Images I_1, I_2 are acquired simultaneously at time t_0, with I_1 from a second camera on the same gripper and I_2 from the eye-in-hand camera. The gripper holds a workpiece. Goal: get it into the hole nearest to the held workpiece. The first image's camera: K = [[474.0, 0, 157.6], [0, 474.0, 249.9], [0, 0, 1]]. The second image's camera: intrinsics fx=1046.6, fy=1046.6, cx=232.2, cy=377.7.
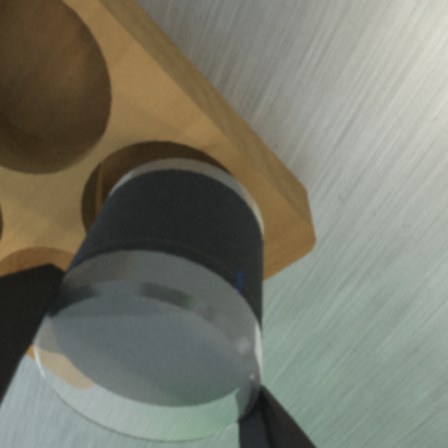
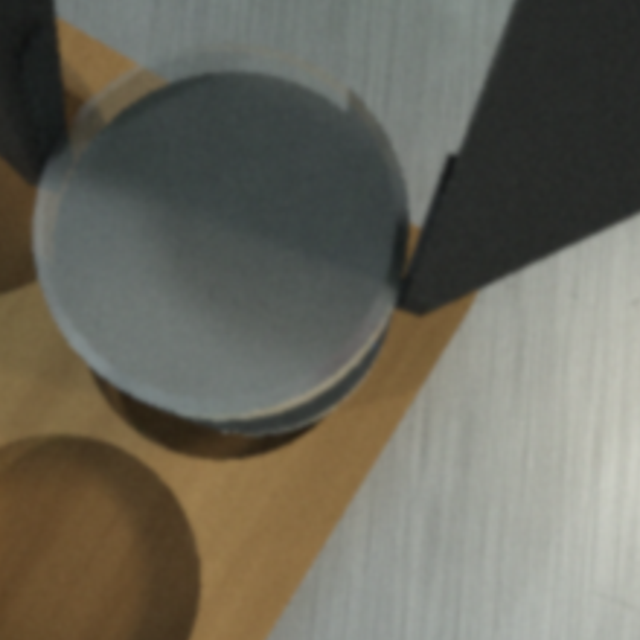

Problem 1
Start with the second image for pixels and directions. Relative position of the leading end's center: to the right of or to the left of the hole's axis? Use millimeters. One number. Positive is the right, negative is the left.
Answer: 6.7

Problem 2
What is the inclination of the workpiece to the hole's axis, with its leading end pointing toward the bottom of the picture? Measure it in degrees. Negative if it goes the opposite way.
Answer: -1

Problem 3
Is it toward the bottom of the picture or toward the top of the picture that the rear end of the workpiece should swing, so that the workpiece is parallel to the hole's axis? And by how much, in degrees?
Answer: 1° up

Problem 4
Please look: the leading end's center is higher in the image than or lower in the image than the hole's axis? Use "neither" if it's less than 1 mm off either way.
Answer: Higher

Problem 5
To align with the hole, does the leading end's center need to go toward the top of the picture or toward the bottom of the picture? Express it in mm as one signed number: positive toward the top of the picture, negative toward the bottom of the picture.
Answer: -2.0
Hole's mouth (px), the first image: x=163, y=221
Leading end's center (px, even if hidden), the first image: x=182, y=230
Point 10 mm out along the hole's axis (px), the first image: x=158, y=238
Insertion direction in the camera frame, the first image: [0.16, -0.57, 0.81]
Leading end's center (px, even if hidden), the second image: x=255, y=300
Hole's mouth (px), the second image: x=222, y=315
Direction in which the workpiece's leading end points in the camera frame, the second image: [0.11, 0.10, 0.99]
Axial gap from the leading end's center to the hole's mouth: 5.0 mm
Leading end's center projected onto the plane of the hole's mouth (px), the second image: x=256, y=305
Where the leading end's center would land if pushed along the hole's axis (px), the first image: x=183, y=221

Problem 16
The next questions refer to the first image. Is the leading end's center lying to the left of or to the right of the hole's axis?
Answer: Right

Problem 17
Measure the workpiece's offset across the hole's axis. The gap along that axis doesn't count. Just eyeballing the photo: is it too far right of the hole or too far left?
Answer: It's too far right.
